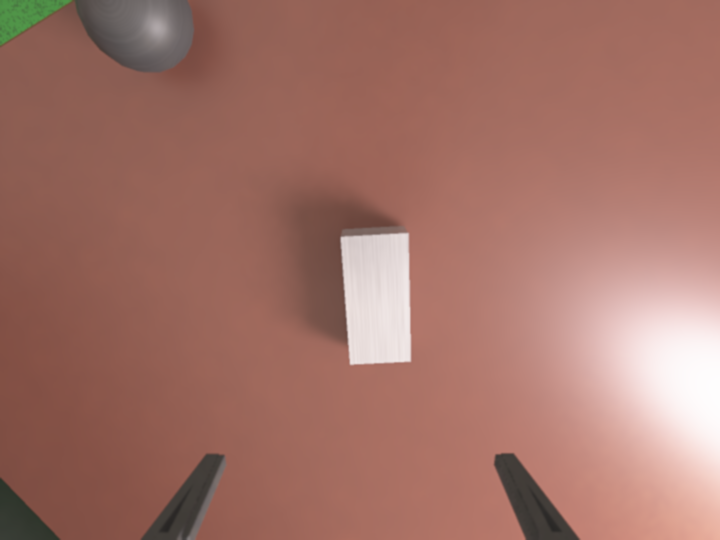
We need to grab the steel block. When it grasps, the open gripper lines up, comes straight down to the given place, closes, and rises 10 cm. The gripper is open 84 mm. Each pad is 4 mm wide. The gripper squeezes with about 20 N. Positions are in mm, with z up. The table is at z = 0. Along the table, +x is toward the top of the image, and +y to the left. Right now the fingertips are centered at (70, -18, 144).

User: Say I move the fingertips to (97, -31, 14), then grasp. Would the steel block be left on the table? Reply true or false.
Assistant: false
